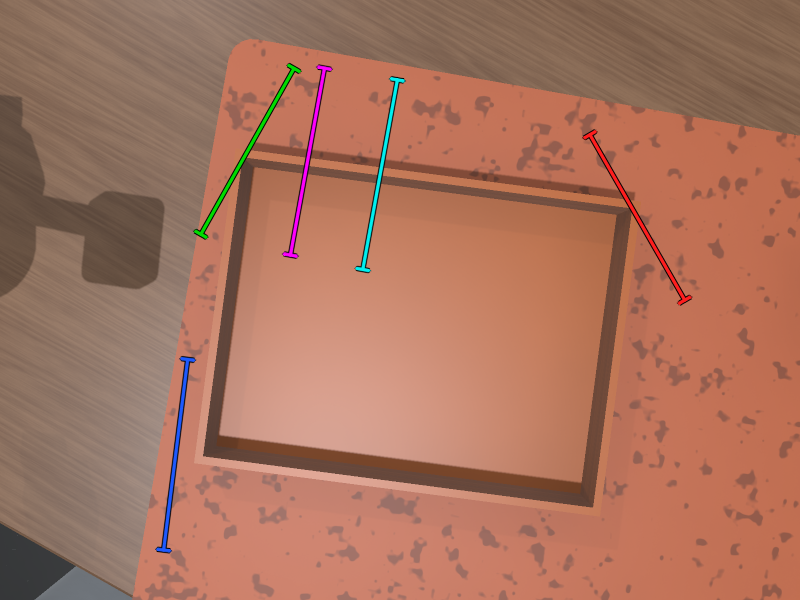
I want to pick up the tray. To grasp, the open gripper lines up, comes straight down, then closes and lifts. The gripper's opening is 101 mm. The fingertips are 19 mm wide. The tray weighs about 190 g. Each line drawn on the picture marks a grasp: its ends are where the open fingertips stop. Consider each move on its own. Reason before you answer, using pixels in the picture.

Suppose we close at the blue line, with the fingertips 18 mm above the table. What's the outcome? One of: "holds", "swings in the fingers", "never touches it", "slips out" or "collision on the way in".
Open fingertips: (163, 550) and (187, 359)
Way in: clear.
Between the pads: nothing. They close 5 mm to the side of it.
Answer: never touches it

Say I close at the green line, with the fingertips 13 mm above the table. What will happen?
Open fingertips: (200, 234) and (294, 68)
Way in: clear.
The fingers overlap it by 29 mm from their tips.
They meet a corner or a slope.
That's too steep for friction to hold.
Answer: It slips out as the fingers close.

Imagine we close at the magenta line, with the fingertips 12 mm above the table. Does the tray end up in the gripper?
Open fingertips: (290, 255) and (324, 68)
Way in: clear.
The fingers overlap it by 29 mm from their tips.
Width at the pads: 4 mm
Once gripped, the pads press on it head-on.
Weight: about 190 g
Center of mass: (416, 330), 105 mm horizontally from the middle of where it's gripped
The pads can hold that.
Answer: Yes
